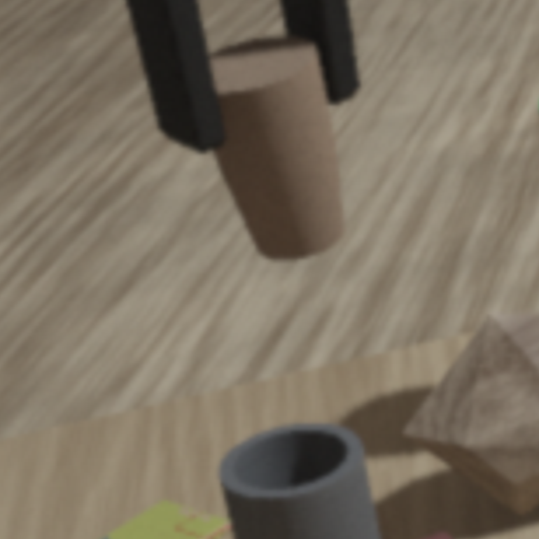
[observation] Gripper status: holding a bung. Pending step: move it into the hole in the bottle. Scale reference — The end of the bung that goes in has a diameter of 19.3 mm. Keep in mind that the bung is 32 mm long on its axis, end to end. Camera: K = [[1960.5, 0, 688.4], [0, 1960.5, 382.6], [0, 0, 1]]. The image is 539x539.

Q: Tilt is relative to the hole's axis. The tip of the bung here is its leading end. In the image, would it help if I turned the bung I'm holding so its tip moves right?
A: No
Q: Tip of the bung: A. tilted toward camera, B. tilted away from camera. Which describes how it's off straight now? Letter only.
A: B
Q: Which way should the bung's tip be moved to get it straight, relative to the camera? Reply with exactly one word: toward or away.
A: toward
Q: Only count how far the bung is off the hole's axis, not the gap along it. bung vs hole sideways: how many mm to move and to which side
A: 9 mm, left
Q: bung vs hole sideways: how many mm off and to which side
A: 9 mm, right
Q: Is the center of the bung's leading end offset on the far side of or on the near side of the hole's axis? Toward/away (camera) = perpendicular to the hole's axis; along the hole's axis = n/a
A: Far side
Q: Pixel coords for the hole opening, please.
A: [290, 459]
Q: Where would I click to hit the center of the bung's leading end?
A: [300, 238]
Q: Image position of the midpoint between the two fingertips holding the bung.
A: [263, 118]
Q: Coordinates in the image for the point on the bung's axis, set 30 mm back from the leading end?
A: [255, 74]
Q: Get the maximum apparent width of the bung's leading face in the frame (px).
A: 91 px
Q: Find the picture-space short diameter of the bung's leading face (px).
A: 40 px
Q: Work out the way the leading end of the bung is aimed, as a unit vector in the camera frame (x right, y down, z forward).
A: [0.13, 0.83, 0.54]
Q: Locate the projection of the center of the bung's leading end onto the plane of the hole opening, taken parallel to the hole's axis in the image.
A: [339, 436]
